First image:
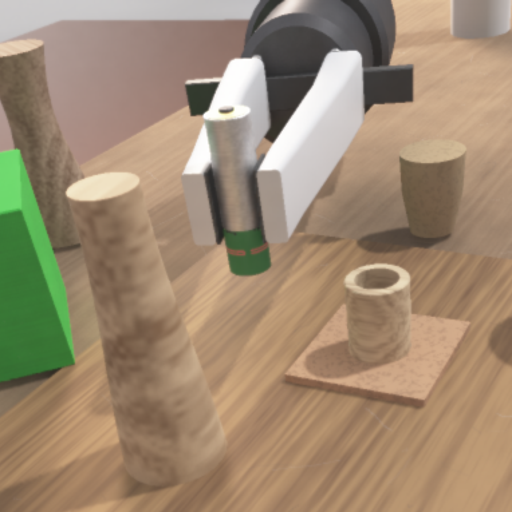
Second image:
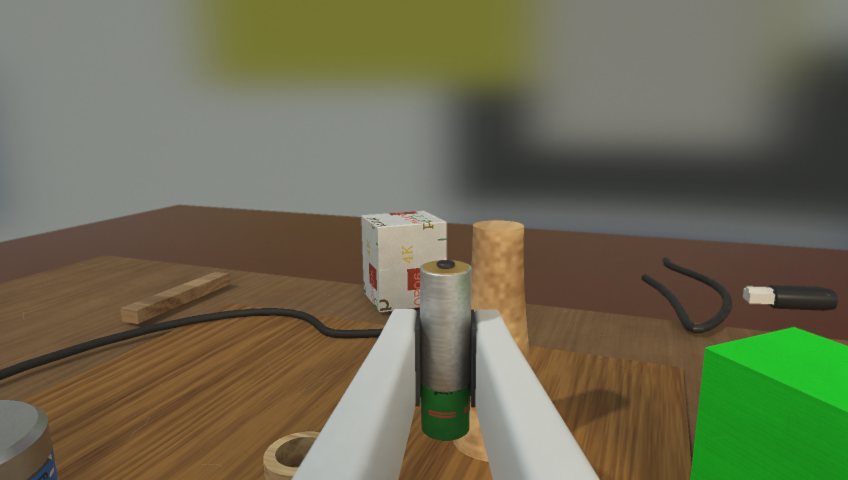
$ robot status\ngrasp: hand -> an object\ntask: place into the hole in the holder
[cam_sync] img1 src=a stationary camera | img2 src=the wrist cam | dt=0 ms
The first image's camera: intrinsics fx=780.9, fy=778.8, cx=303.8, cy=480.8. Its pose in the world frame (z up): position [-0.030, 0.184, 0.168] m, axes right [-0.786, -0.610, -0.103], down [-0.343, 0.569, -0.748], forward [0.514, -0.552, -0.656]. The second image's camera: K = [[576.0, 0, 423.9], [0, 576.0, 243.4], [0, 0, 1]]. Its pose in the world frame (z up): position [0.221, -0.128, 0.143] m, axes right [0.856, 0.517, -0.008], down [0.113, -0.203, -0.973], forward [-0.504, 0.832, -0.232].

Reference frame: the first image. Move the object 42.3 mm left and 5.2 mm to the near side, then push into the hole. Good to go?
No. That move goes the wrong way. Shift the object 42.3 mm right and 5.2 mm to the near side. Then push it straight in.
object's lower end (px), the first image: (250, 267)
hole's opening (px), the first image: (376, 278)
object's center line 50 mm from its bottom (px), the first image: (226, 112)
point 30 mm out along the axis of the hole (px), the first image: (372, 191)
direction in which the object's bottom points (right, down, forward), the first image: [0.10, 0.76, 0.64]
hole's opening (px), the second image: (302, 451)
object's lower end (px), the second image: (445, 427)
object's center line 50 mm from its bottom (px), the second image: (445, 266)
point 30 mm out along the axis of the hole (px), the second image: (296, 357)
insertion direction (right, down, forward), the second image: [0.01, 0.97, 0.23]
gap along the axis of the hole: 6.6 mm
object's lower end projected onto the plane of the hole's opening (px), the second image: (445, 447)
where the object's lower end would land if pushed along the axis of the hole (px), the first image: (253, 285)
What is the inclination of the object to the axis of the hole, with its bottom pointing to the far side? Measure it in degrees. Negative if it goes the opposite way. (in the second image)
1.3
